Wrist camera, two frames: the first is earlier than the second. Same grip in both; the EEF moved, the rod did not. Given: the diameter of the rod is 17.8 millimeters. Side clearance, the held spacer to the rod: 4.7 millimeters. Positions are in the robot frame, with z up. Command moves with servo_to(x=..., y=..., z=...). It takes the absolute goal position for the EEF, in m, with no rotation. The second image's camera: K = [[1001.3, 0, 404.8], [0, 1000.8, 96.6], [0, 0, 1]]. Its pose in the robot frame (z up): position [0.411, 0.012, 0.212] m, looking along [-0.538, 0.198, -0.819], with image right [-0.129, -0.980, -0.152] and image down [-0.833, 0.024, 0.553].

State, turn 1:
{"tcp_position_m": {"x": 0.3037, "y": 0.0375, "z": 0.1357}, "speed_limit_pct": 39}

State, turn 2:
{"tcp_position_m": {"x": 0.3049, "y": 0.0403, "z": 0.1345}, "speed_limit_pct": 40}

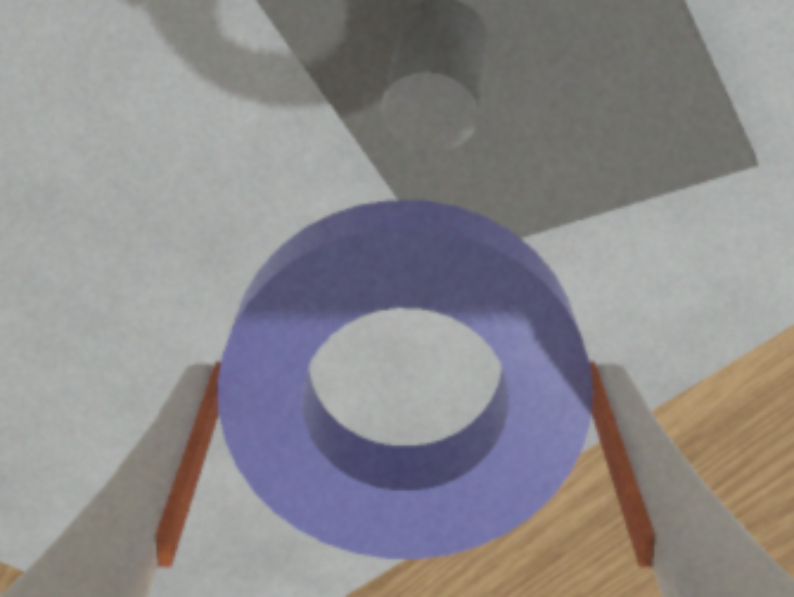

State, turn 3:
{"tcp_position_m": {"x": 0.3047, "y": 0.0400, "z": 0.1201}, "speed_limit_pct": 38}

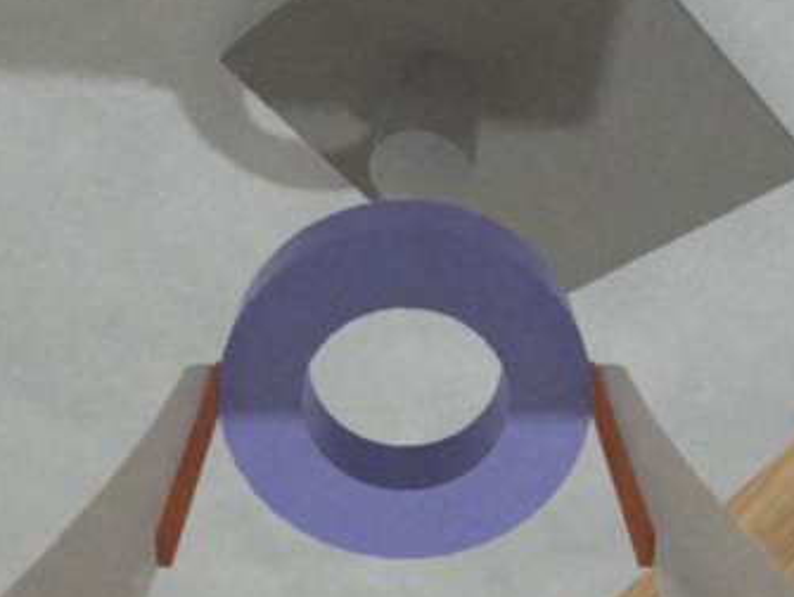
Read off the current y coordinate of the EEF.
0.0400
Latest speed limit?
38%
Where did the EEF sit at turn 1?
{"x": 0.3037, "y": 0.0375, "z": 0.1357}
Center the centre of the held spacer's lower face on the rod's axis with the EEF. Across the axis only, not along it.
servo_to(x=0.3087, y=0.0428, z=0.1201)
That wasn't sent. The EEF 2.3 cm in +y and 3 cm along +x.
servo_to(x=0.3347, y=0.0630, z=0.1201)
